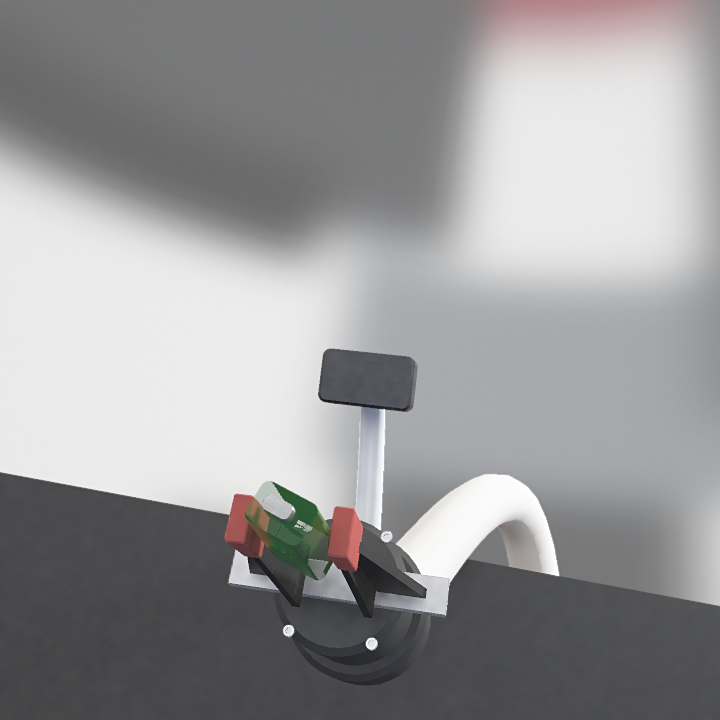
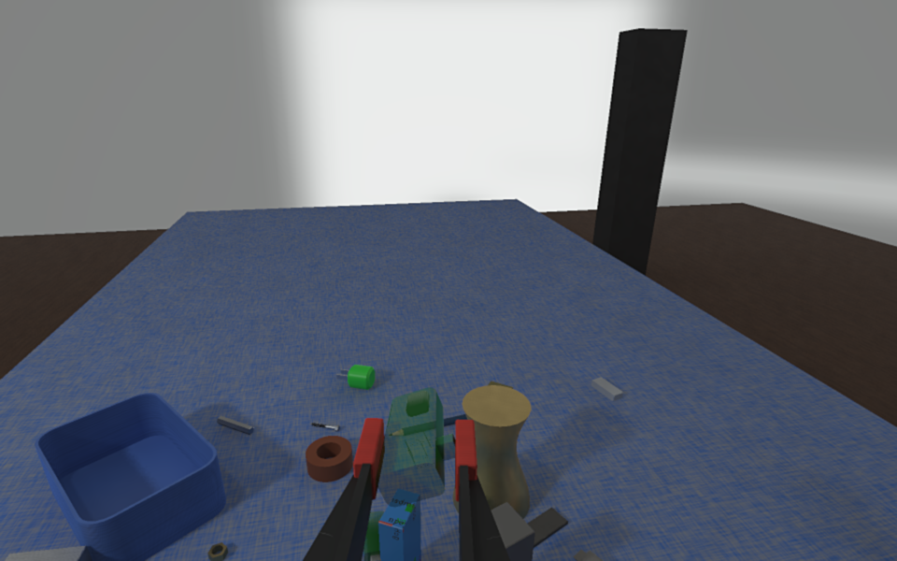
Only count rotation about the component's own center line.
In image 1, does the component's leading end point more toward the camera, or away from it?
toward

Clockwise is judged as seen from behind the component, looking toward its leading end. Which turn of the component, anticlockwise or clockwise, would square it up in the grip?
clockwise

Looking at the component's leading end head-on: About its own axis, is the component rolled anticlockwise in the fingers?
no

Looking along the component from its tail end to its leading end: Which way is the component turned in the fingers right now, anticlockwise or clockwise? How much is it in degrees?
20° anticlockwise

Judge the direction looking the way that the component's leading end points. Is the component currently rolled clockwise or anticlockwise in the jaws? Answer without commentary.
anticlockwise
